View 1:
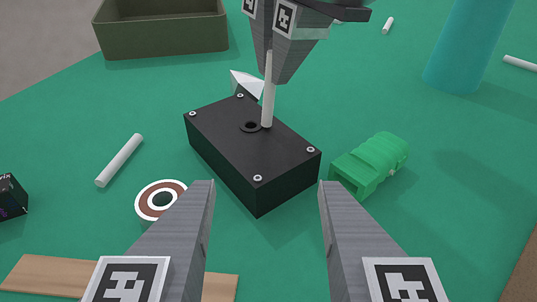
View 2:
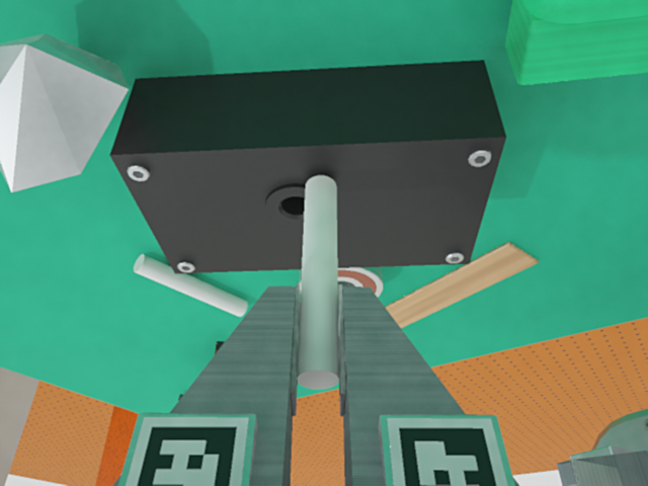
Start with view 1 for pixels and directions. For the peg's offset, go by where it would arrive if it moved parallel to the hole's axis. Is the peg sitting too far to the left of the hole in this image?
No
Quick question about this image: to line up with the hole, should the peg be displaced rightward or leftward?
It should be displaced leftward.
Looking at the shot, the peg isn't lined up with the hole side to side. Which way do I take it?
Left
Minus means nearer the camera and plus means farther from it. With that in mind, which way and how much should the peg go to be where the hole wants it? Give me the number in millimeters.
+1 mm
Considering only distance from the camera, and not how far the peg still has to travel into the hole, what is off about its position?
It is too close to the camera
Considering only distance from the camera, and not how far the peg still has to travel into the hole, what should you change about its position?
Move it farther from the camera
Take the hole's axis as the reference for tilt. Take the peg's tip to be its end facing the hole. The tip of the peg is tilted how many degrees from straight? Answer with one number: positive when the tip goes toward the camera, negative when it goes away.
+3°
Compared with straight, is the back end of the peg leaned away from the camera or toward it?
Away from the camera
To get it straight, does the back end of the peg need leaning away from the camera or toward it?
Toward the camera
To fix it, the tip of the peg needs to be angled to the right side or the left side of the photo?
It needs to be angled to the right side.
